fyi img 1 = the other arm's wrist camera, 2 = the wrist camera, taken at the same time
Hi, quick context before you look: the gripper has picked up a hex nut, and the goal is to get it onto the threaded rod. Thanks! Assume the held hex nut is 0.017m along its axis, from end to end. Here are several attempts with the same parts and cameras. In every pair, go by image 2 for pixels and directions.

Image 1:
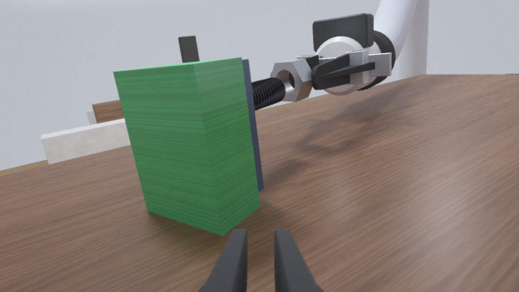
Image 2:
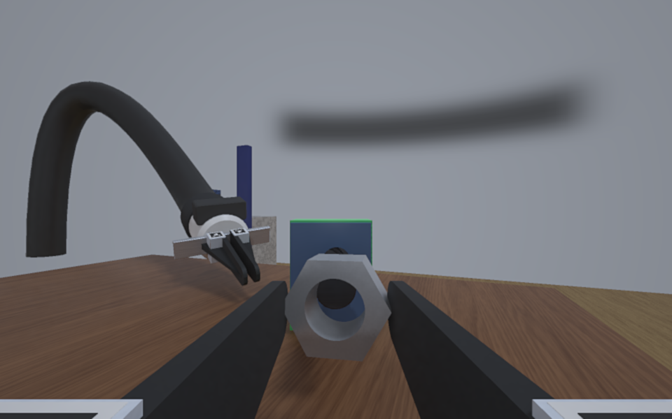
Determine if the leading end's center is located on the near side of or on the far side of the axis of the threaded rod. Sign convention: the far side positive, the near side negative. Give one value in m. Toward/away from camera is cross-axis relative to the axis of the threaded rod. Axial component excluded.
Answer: -0.003
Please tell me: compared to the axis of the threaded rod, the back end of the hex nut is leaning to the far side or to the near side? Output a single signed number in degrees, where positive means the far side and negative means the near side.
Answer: -2.1
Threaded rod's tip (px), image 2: (335, 288)
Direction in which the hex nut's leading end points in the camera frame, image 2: [0.17, 0.03, 0.99]

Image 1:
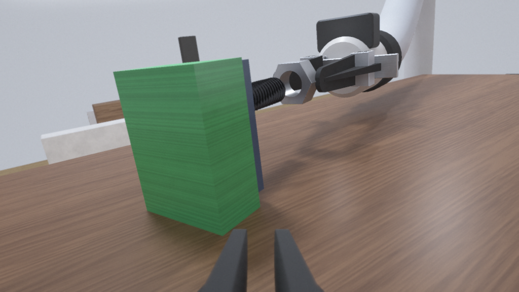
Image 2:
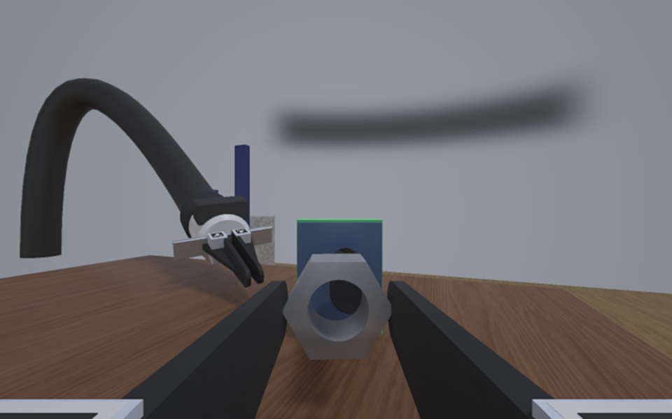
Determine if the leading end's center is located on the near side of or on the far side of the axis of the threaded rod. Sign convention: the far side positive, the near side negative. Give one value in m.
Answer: -0.003
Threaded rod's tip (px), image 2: (352, 292)
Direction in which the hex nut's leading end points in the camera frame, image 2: [-0.05, 0.00, 1.00]

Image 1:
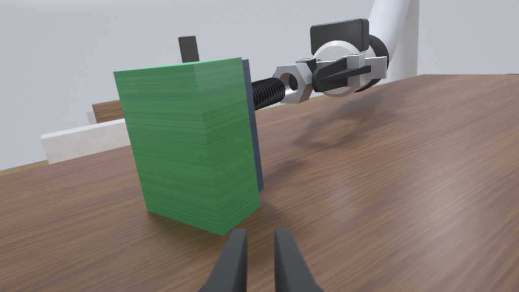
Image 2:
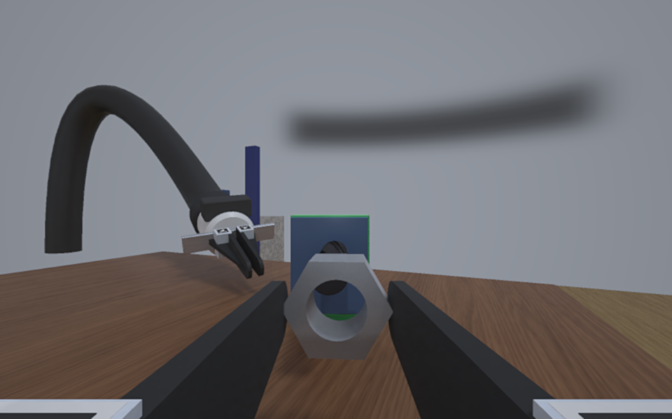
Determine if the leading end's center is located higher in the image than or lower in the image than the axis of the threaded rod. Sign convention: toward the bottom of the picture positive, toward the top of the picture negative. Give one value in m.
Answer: 0.000
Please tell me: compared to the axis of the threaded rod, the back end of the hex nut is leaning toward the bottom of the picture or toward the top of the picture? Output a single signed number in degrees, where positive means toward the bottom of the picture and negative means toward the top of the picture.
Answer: -0.1
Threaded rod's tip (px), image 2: (328, 276)
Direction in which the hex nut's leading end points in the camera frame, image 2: [0.07, 0.00, 1.00]

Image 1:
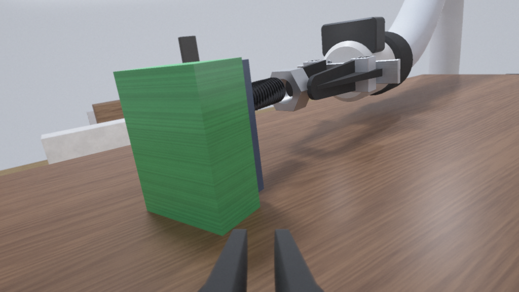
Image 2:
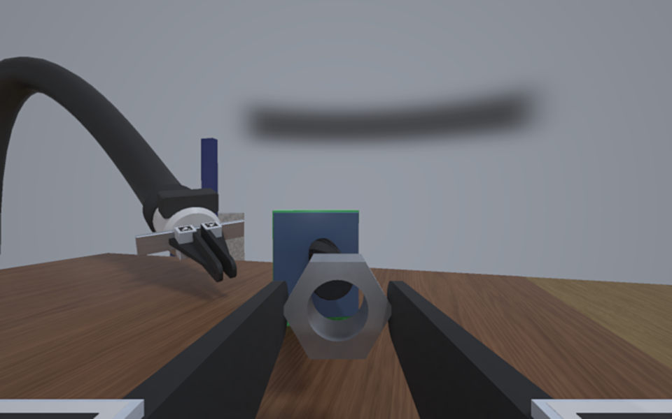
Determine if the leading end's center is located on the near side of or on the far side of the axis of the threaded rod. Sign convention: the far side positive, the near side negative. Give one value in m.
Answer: 0.003
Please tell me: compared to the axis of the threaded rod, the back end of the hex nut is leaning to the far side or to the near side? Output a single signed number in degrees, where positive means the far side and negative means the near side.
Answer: -2.7
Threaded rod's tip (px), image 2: (332, 278)
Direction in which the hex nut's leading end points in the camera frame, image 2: [0.00, 0.00, 1.00]
